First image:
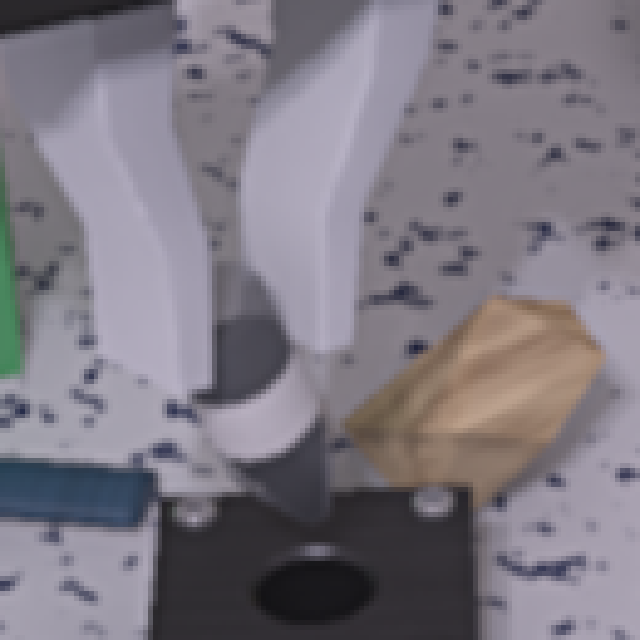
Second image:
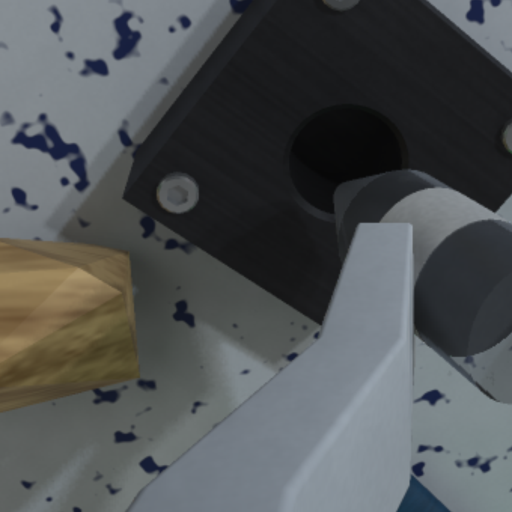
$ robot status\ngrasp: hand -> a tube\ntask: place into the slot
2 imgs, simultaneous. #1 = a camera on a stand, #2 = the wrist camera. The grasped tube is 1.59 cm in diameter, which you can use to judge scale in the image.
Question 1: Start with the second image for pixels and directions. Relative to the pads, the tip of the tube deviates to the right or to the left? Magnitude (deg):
left, 30°
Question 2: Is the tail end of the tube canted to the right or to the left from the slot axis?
right
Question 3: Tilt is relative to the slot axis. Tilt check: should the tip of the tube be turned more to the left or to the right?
right
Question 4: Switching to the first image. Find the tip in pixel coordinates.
(314, 512)
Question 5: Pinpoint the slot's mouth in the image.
(314, 585)
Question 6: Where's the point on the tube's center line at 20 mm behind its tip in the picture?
(266, 420)
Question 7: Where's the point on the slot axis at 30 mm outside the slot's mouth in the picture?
(298, 407)
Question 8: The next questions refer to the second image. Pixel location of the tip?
(347, 195)
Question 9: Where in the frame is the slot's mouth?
(346, 165)
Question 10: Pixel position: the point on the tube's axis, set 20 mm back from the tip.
(420, 248)
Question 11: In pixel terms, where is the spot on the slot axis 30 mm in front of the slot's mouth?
(370, 251)
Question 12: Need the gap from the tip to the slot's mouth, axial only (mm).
12.1 mm
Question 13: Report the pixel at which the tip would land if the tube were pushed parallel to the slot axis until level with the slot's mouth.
(339, 165)
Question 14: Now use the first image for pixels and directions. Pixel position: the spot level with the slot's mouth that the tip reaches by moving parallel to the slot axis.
(320, 582)
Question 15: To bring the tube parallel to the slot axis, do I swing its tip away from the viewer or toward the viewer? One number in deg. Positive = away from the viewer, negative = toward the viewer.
-13
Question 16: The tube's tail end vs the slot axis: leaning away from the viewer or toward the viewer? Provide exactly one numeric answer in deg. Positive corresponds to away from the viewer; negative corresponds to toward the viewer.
-13
